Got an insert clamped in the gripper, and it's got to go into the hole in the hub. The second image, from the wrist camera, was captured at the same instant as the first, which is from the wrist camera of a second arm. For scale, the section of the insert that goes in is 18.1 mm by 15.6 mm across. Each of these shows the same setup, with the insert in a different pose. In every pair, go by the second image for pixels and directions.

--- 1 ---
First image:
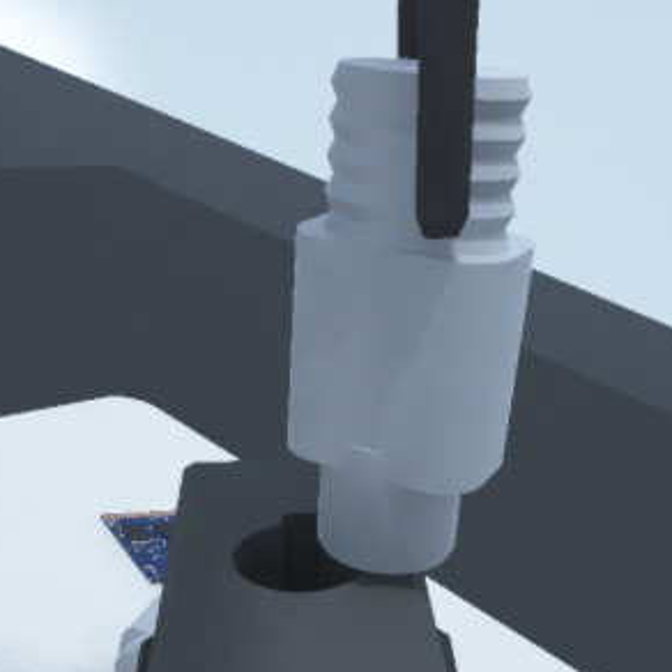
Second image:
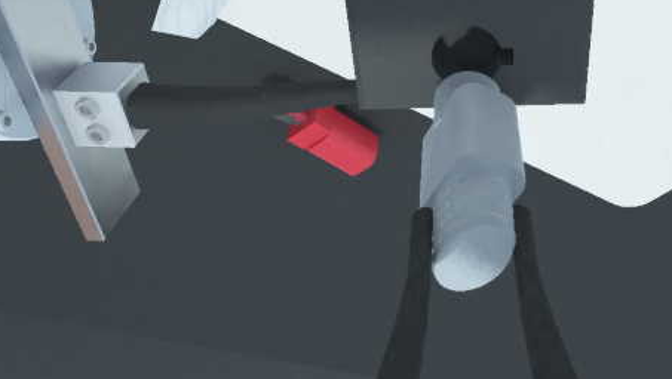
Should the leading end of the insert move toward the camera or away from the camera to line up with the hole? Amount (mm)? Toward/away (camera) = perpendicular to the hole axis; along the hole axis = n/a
9.6 mm toward
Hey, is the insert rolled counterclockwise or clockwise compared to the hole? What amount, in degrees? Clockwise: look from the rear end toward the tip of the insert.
30.5° clockwise
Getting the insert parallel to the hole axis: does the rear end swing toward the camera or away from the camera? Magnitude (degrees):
3.6° toward
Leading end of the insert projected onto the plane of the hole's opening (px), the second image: (467, 94)
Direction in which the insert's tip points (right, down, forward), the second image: [-0.03, -0.63, 0.78]

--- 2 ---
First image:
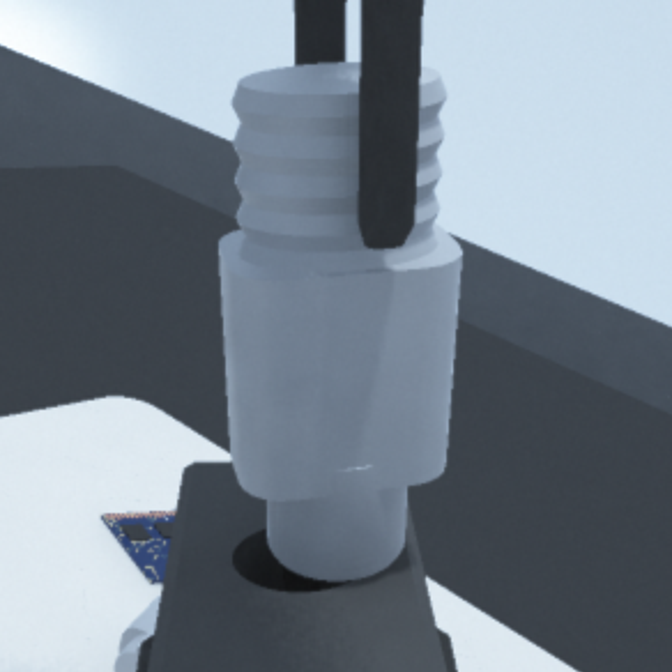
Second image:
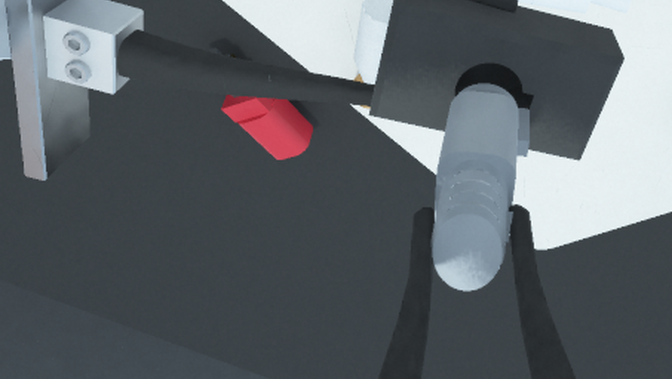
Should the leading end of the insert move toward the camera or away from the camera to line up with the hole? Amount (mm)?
3.8 mm toward
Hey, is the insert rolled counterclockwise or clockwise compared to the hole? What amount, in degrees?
11.0° counterclockwise
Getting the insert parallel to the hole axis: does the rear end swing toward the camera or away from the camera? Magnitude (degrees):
1.8° away
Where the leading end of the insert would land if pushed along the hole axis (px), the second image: (484, 107)
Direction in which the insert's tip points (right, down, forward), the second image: [0.07, -0.54, 0.84]

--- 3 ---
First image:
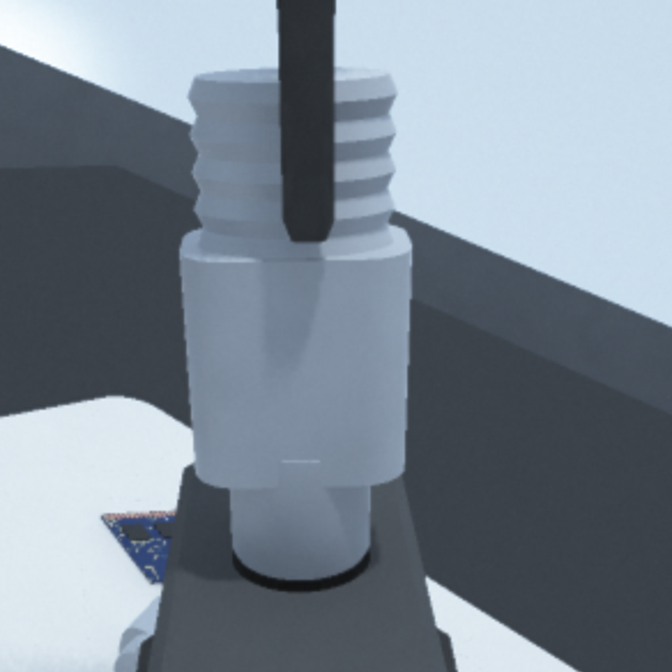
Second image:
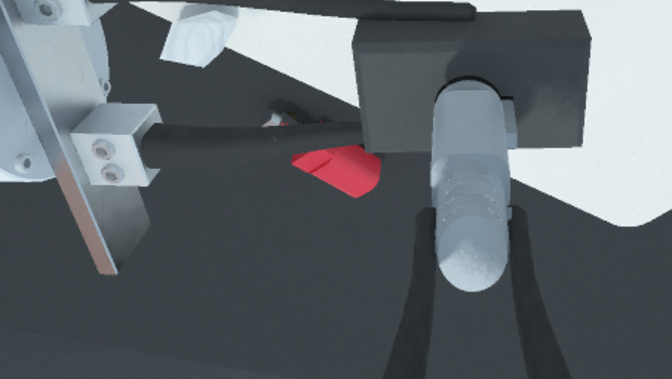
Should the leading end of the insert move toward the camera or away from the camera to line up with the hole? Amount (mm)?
0.0 mm
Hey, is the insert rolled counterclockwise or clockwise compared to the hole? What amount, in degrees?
0.0°
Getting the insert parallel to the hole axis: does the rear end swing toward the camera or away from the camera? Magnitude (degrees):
0.0°
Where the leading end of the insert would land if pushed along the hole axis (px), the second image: (468, 105)
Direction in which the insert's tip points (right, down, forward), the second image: [-0.03, -0.57, 0.82]

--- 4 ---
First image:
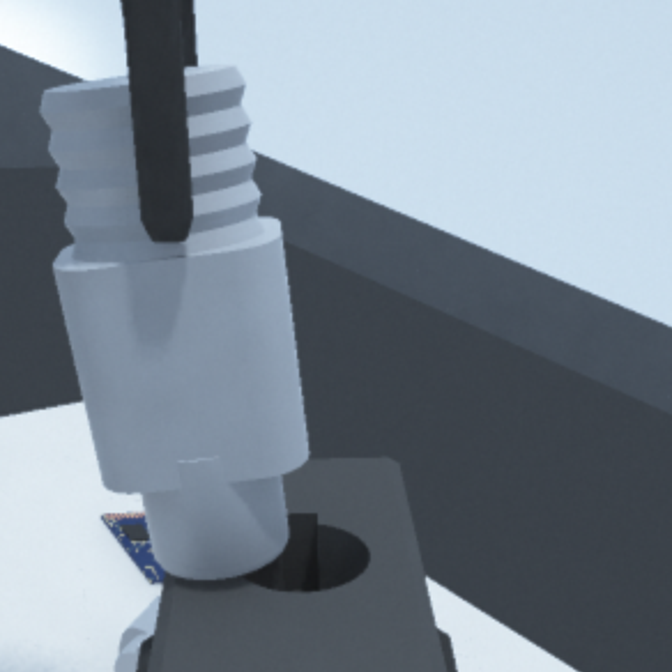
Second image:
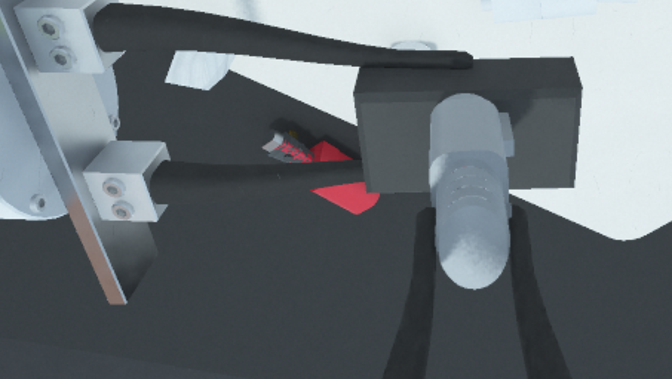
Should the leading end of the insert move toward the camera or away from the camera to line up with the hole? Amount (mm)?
9.0 mm away
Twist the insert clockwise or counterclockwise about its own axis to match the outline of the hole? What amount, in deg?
1.3° clockwise
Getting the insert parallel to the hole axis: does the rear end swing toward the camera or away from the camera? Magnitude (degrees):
5.9° away
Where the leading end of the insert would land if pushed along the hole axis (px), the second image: (464, 118)
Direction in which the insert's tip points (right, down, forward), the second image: [-0.05, -0.48, 0.88]
